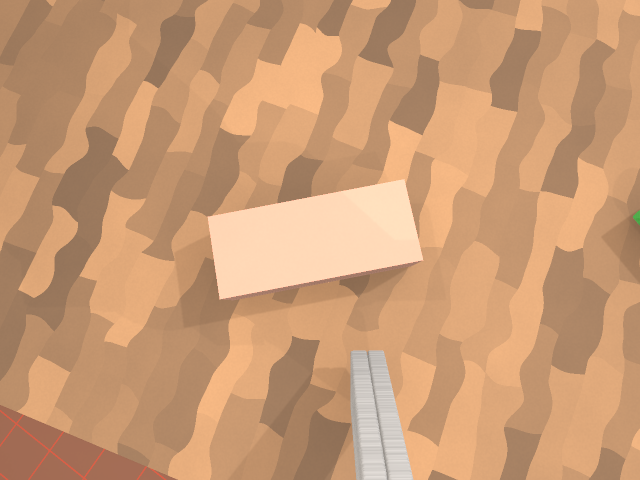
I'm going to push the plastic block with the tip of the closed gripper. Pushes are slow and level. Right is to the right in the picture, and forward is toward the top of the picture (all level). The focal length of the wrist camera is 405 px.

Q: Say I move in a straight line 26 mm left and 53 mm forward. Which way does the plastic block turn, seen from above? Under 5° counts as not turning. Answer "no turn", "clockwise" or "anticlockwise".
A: clockwise

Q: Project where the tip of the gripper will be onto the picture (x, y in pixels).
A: (290, 223)

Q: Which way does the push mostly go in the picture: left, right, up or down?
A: up

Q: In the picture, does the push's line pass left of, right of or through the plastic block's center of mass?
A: Left of it

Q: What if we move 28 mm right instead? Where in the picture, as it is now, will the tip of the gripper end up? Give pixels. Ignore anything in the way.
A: (451, 379)

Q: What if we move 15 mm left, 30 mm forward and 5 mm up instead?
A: (320, 288)

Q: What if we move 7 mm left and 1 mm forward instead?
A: (346, 375)
